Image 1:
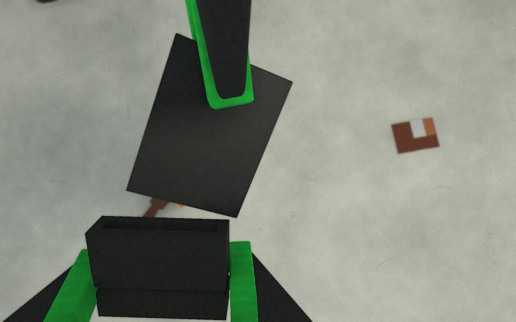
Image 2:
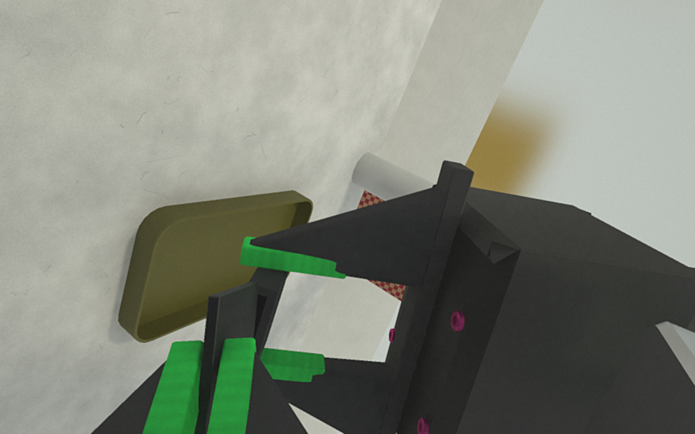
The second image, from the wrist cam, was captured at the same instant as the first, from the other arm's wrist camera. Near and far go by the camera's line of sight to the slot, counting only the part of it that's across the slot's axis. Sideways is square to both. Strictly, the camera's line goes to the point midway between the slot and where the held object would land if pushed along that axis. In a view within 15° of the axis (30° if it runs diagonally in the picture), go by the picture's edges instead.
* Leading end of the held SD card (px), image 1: (184, 203)
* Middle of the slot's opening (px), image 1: (160, 226)
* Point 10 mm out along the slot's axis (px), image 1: (157, 184)
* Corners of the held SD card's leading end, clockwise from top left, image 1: (126, 187), (235, 214), (236, 218), (125, 191)
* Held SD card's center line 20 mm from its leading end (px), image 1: (215, 116)
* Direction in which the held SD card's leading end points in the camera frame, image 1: [-0.37, 0.90, 0.23]
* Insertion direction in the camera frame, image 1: [-0.03, 0.95, 0.33]
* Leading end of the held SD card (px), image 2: (250, 331)
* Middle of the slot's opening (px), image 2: (248, 336)
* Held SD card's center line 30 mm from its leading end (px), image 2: (210, 363)
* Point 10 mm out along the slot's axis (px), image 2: (237, 359)
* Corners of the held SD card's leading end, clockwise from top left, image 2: (250, 281), (259, 282), (249, 382), (240, 381)
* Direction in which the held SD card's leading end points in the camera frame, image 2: [0.01, 0.07, 1.00]
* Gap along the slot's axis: 6.0 mm
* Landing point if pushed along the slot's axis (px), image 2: (256, 319)
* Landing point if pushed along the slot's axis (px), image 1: (185, 228)

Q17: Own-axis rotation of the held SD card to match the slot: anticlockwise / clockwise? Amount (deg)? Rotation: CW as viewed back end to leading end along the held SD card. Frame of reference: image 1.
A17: Clockwise, 14°

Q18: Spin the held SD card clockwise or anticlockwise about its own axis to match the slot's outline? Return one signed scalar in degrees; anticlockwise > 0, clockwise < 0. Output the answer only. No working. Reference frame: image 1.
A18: -14

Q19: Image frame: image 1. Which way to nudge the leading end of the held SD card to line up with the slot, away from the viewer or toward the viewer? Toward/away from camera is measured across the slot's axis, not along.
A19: Away

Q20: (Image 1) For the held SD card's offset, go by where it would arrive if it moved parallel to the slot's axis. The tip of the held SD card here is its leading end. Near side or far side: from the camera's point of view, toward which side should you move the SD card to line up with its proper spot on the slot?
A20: Far side

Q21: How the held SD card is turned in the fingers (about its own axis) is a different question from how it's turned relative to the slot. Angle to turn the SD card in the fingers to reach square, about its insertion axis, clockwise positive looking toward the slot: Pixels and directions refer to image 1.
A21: -7°

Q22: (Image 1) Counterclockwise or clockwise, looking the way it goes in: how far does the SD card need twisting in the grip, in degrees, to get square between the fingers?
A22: counterclockwise, 7 degrees

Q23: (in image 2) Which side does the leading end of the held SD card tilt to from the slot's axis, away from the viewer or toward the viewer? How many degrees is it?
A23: Away, 19°

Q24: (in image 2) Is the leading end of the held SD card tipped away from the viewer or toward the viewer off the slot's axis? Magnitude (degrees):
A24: Away, 19°
